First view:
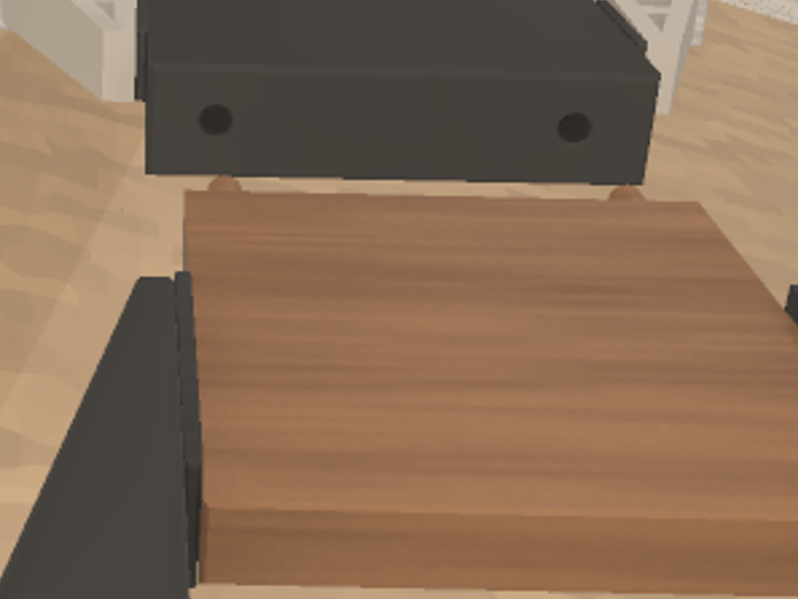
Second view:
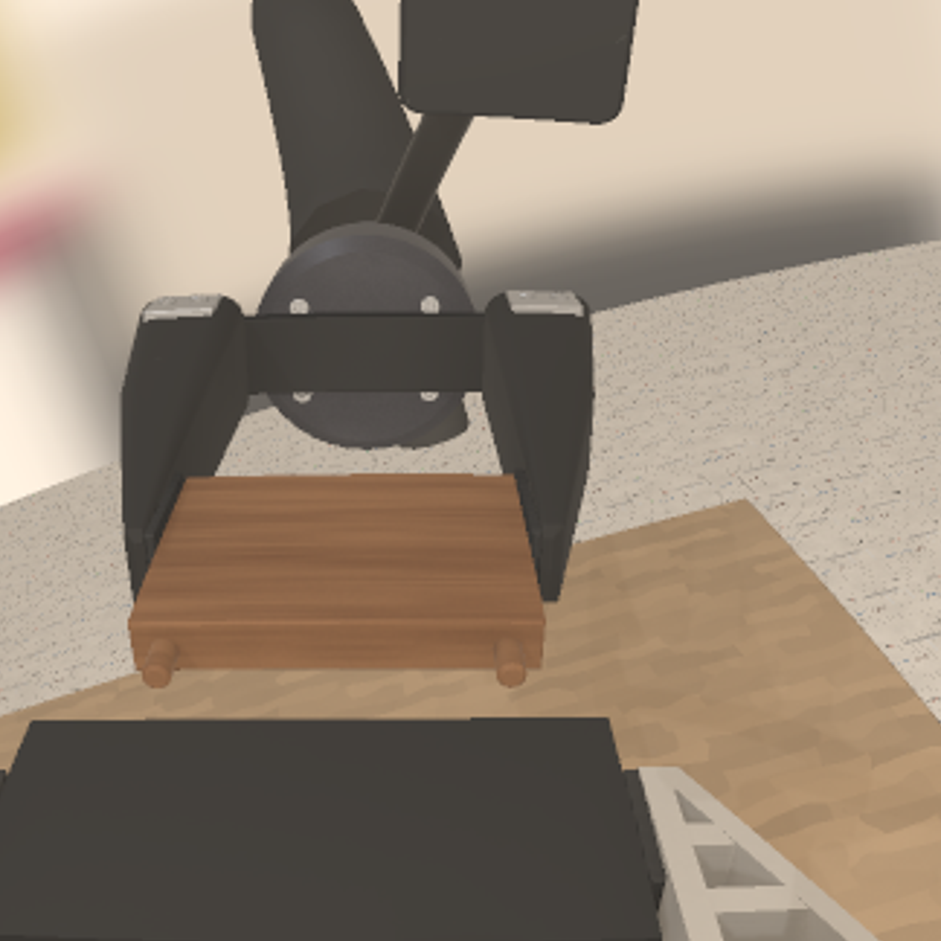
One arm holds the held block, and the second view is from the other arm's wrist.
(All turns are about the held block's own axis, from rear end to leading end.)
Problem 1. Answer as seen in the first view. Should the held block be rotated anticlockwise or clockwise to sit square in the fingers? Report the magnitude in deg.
0 degrees
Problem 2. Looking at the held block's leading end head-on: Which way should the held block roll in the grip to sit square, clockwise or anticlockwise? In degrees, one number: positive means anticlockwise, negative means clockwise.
0
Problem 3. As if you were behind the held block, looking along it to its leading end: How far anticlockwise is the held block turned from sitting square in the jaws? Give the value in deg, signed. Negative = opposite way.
0
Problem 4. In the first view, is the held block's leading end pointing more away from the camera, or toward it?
Away
